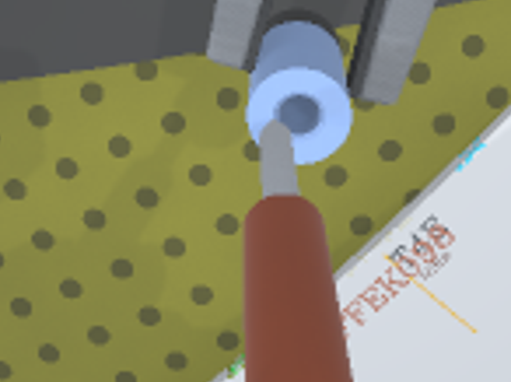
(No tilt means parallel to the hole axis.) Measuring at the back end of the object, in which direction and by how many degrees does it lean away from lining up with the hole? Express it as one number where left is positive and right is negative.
-2°
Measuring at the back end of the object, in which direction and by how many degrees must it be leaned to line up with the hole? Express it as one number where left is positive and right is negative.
+2°
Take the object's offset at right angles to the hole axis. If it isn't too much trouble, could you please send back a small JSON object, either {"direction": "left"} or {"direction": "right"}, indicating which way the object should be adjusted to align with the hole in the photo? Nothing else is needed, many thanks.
{"direction": "right"}
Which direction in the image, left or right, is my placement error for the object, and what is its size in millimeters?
Left, 4 mm
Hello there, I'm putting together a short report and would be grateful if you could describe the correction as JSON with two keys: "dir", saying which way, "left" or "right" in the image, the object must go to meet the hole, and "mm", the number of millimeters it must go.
{"dir": "right", "mm": 4}
